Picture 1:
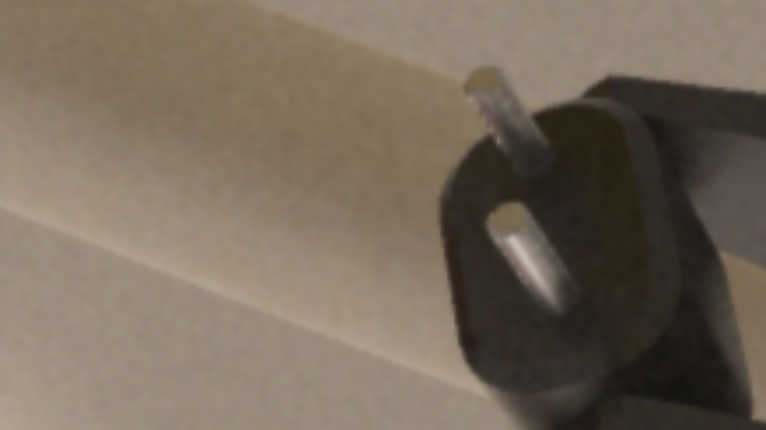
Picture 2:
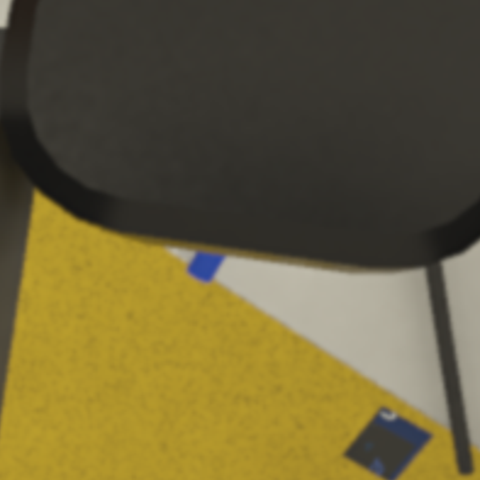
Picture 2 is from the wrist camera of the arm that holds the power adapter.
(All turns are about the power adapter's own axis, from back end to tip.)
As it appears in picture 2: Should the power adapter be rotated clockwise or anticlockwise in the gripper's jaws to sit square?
Anticlockwise

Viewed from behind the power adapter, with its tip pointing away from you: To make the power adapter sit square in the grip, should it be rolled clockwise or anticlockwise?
Anticlockwise

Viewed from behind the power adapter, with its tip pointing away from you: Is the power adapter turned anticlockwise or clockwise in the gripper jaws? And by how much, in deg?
Clockwise, 7 deg
